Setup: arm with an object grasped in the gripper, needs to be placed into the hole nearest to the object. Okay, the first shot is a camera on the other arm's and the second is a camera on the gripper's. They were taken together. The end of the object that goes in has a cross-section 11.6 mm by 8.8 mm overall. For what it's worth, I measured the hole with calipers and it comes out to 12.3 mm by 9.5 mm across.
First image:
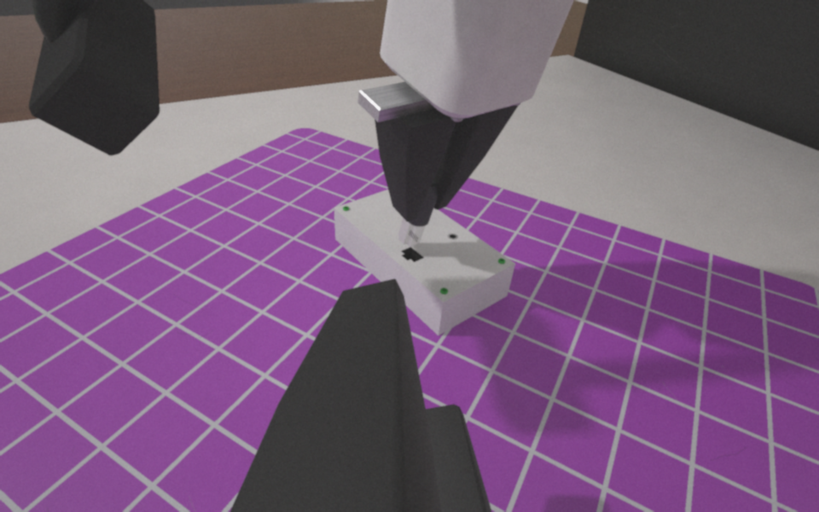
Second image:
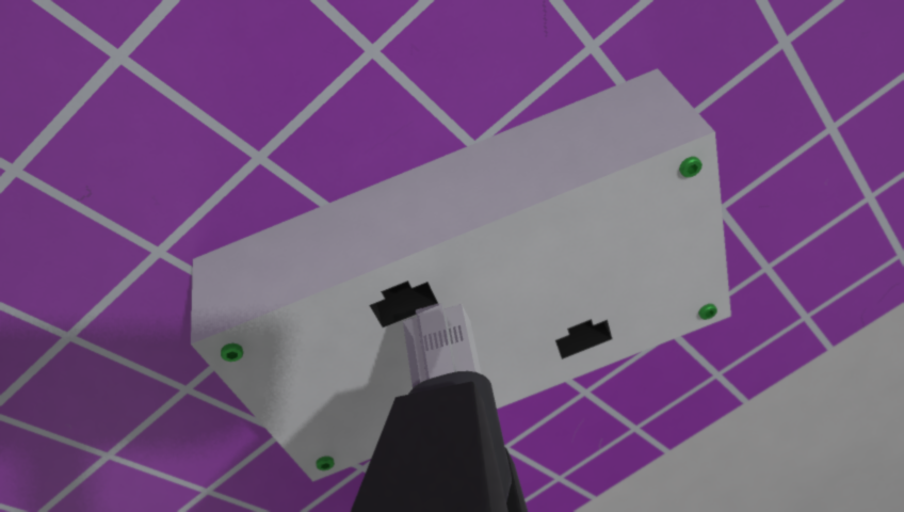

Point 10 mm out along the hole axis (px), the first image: (413, 240)
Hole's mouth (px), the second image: (404, 305)
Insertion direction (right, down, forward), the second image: [-0.23, -0.64, 0.73]

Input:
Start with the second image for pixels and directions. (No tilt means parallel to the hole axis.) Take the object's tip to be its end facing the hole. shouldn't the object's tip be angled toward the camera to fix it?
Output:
no
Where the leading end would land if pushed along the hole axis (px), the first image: (407, 249)

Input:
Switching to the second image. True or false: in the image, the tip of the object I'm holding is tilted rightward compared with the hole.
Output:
True

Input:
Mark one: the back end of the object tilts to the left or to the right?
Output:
left
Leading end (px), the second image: (436, 320)
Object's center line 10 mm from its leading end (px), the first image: (412, 226)
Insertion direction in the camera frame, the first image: [-0.06, 0.78, 0.62]
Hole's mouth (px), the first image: (412, 254)
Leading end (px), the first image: (408, 240)
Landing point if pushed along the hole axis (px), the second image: (429, 296)
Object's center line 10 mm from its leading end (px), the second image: (444, 365)
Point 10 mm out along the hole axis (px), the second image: (414, 341)
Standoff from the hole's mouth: 6.6 mm

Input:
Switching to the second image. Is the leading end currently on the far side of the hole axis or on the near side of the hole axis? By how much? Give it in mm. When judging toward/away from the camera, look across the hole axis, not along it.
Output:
0.4 mm to the near side
